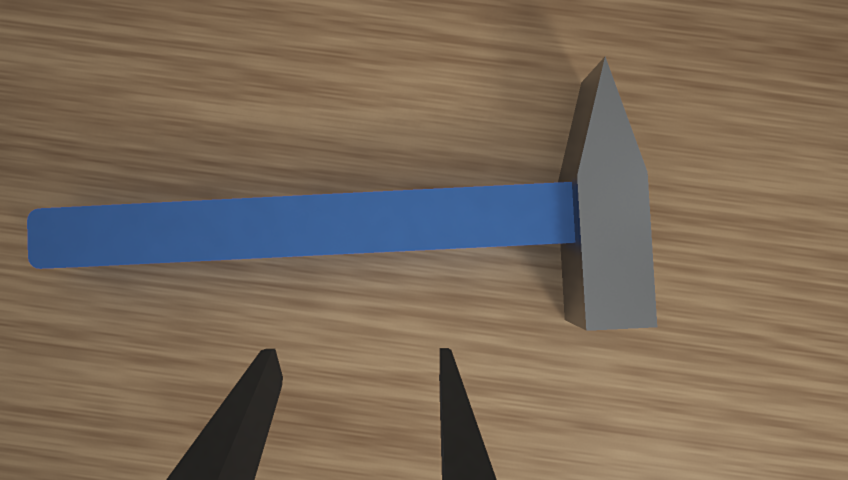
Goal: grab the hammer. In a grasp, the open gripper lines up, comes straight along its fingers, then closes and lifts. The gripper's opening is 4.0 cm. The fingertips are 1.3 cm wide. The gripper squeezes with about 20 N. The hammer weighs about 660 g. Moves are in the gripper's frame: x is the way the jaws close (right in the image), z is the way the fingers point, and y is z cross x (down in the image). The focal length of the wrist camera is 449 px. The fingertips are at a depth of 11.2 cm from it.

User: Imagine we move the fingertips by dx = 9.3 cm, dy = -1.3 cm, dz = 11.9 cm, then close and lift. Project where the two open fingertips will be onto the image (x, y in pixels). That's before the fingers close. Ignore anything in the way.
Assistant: (549, 139) and (638, 139)

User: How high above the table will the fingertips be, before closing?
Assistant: 1.1 cm

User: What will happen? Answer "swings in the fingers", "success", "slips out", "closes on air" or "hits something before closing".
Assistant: success

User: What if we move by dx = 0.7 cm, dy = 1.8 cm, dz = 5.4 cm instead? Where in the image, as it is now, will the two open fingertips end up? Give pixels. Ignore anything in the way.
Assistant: (346, 282) and (454, 282)

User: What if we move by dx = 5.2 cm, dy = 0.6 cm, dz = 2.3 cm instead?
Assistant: (475, 317) and (609, 316)
